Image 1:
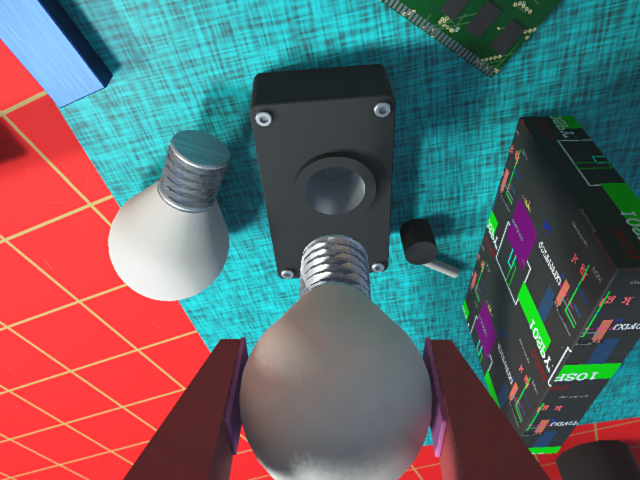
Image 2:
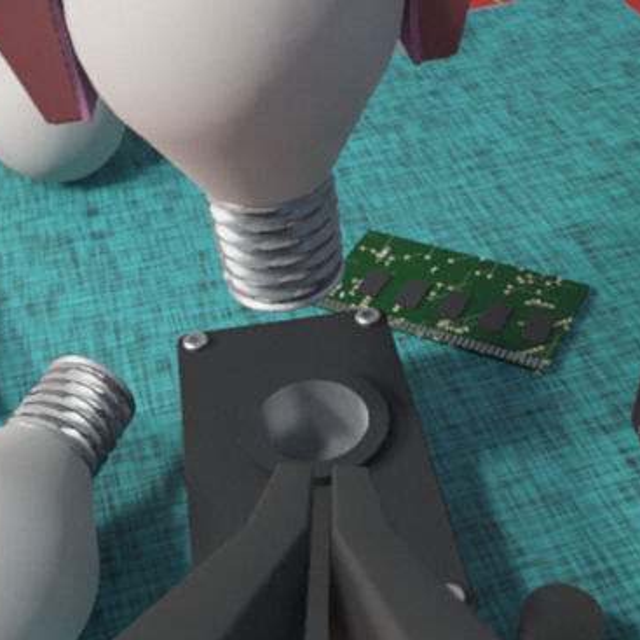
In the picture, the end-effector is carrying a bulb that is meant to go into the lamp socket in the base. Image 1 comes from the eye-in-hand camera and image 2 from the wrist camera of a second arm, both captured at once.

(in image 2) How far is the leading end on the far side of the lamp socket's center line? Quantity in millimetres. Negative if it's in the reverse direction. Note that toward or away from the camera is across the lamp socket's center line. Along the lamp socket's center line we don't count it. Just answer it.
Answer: 1.3
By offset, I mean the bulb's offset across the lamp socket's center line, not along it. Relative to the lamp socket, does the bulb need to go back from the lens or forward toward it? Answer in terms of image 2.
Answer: Forward toward the lens, 1.3 mm.
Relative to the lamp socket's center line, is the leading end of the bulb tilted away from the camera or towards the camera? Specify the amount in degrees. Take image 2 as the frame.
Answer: towards, 1°
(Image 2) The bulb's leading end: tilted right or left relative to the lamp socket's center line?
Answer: right
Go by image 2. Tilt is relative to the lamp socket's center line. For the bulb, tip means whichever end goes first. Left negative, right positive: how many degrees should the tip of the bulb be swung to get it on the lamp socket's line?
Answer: -4°
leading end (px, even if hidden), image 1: (334, 257)
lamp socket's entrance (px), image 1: (334, 191)
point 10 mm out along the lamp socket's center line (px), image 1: (336, 205)
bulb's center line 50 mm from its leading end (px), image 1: (335, 369)
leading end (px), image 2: (286, 276)
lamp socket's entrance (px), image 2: (312, 419)
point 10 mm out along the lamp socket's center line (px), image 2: (310, 390)
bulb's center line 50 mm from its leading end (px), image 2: (245, 46)
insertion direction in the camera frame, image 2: [0.06, 0.69, 0.72]
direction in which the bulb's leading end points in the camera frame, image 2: [0.13, 0.69, 0.71]
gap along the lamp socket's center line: 42.8 mm
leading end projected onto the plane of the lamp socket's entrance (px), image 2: (300, 416)
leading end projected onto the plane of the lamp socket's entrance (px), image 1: (328, 189)
